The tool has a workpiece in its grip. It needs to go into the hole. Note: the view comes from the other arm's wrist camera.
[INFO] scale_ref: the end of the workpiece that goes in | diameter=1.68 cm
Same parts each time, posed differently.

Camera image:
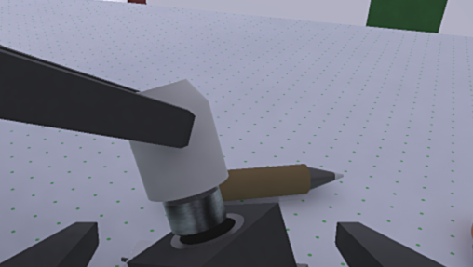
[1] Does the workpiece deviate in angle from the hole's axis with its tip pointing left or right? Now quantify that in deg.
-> Left, 2.8°

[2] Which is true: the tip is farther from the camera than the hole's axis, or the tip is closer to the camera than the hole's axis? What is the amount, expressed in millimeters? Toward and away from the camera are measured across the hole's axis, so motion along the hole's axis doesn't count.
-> 0 mm

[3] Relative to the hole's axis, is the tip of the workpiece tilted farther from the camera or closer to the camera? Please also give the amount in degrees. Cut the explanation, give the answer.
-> Closer, 0.1°

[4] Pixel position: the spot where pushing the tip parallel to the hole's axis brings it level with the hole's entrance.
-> (202, 232)

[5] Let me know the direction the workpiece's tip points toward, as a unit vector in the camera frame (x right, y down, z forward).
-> [0.26, 0.91, 0.31]

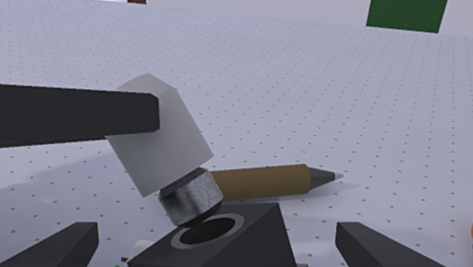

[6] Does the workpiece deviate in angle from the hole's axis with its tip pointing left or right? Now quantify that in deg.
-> Right, 11.0°

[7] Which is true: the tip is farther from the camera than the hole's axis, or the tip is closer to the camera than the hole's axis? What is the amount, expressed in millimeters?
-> 0 mm

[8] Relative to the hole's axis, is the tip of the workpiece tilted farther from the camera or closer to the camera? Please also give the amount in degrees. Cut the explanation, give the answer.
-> Closer, 8.5°

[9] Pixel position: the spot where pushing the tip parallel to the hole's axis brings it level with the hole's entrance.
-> (207, 230)

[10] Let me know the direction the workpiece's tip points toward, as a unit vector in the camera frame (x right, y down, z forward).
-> [0.50, 0.85, 0.17]

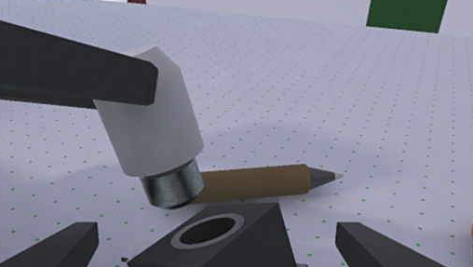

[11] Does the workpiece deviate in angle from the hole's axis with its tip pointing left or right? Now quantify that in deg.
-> Left, 0.3°

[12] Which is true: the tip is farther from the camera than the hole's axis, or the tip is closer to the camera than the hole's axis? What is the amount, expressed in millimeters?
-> Farther, 3 mm

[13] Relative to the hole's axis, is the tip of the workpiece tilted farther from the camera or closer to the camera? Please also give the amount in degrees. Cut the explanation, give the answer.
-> Farther, 10.0°

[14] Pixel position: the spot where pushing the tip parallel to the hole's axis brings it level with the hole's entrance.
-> (190, 232)

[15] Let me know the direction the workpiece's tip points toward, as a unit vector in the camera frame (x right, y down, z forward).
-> [0.28, 0.84, 0.47]

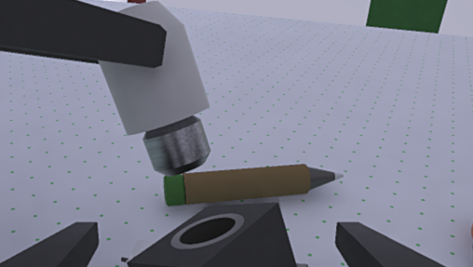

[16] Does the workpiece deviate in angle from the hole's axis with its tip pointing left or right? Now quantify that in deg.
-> 0.0°

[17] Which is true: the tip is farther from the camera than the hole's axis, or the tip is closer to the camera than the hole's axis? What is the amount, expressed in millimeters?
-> 0 mm

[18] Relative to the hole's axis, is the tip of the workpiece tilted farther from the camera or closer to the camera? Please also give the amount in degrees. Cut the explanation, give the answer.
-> 0.0°

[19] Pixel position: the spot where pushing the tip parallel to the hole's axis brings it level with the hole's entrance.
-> (207, 230)

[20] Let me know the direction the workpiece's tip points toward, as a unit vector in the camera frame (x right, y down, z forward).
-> [0.31, 0.90, 0.31]

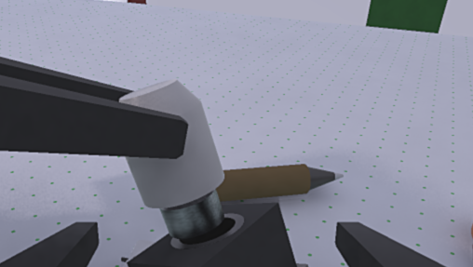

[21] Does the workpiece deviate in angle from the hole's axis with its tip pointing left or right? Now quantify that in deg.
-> 0.0°

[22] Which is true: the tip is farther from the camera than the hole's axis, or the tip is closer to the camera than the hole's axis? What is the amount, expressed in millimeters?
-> Closer, 1 mm

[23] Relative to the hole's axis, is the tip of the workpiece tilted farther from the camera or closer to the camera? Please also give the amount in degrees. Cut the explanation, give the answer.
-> Farther, 5.1°

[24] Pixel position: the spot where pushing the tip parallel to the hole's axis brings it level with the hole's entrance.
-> (200, 234)

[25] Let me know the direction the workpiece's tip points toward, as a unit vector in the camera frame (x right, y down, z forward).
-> [0.30, 0.87, 0.39]

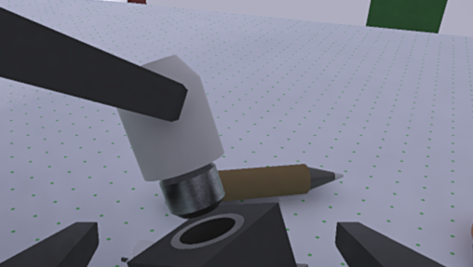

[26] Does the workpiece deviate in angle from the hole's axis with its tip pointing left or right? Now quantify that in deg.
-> 0.0°

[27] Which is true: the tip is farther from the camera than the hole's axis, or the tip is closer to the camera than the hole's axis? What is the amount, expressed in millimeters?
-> 0 mm

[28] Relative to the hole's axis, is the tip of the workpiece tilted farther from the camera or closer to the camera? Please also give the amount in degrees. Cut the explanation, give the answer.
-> Closer, 0.5°

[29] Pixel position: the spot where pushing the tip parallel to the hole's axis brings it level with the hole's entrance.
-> (207, 230)

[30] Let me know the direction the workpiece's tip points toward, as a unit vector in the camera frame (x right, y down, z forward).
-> [0.31, 0.90, 0.30]

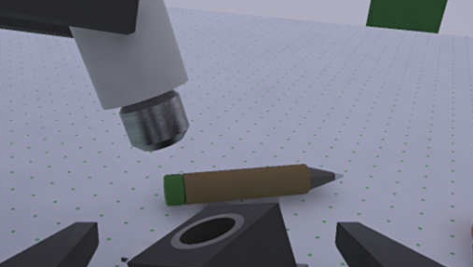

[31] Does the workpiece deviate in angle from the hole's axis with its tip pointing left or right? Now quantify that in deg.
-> Left, 0.3°

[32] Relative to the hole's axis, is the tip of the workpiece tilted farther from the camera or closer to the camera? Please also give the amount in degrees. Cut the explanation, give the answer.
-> Farther, 5.9°

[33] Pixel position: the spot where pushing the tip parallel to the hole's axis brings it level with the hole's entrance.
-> (196, 234)

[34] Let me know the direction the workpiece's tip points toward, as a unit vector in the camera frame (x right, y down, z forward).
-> [0.29, 0.87, 0.41]

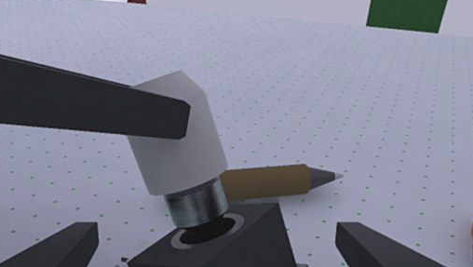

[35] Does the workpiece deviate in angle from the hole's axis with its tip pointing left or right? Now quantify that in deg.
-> 0.0°

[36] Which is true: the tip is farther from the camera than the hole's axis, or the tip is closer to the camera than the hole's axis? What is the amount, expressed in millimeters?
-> 0 mm

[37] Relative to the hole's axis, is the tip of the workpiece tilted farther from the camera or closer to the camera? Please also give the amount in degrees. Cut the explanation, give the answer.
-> Farther, 0.4°

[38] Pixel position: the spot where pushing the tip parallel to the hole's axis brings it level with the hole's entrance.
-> (206, 230)

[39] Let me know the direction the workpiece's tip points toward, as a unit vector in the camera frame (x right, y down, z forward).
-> [0.31, 0.90, 0.32]
